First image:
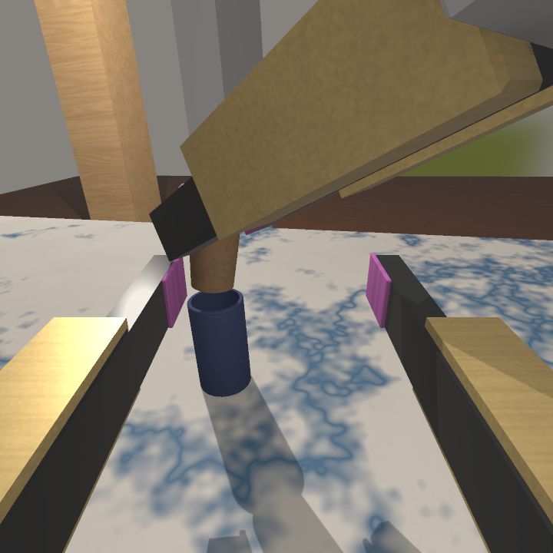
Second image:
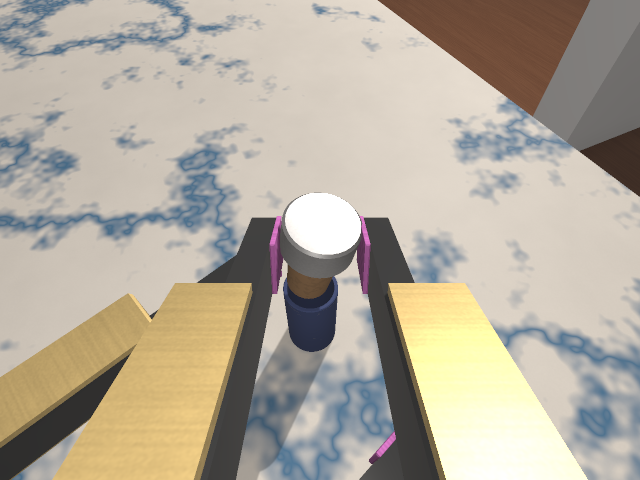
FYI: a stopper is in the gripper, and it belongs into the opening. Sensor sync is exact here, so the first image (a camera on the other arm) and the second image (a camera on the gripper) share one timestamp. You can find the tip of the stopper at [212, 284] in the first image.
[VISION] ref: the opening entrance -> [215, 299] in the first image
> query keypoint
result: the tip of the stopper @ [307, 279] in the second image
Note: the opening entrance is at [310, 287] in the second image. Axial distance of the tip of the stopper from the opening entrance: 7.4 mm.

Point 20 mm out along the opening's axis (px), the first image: [209, 255]
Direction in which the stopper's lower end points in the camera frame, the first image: [-0.09, 0.94, 0.33]
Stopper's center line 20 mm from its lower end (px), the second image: [314, 254]
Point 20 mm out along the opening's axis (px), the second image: [309, 261]
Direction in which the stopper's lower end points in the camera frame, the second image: [-0.16, 0.56, 0.81]
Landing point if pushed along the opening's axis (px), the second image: [308, 288]
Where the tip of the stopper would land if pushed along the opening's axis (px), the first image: [214, 300]
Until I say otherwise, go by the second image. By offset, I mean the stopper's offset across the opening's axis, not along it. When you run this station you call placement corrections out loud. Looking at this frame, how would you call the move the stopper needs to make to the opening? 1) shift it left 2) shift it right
2
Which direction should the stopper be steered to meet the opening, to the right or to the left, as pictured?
It should be steered to the right.
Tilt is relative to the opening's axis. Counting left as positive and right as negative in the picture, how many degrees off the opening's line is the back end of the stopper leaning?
-8.8°
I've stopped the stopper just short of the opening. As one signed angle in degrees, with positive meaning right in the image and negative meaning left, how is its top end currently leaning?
8.8°
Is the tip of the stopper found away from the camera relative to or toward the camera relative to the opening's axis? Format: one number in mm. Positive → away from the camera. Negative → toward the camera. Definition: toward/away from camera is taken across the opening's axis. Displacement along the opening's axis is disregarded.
-1
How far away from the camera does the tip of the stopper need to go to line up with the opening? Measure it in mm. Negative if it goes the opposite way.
1
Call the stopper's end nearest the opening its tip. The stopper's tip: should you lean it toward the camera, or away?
toward
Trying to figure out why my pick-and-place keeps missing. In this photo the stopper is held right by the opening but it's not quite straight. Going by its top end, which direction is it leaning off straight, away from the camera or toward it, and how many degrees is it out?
Toward the camera, 3.1°
